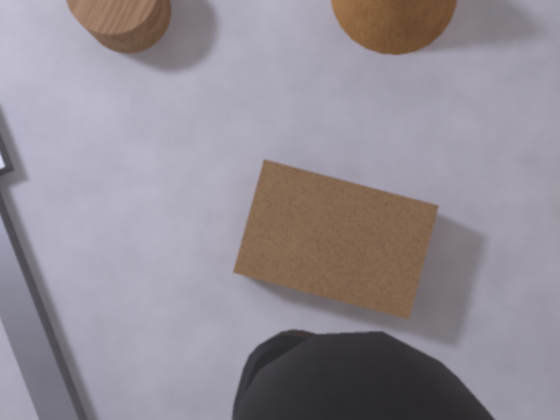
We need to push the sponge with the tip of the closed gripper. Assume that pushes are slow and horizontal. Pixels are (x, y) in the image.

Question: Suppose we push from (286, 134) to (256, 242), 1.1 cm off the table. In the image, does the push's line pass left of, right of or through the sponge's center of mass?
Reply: Left of it

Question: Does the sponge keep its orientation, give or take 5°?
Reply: No.
